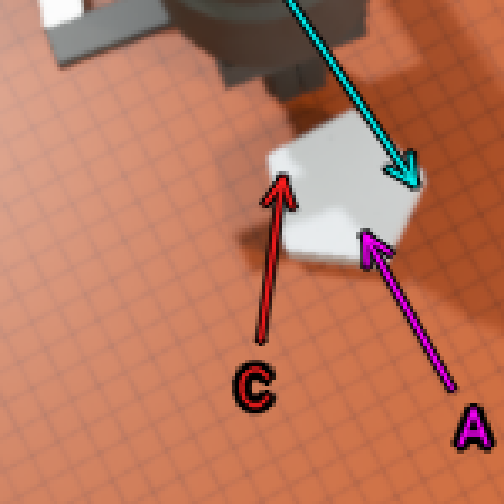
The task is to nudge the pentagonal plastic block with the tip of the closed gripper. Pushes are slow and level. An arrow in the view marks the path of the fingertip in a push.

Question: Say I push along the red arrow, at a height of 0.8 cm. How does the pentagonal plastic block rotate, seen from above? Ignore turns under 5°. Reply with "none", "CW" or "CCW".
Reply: CW
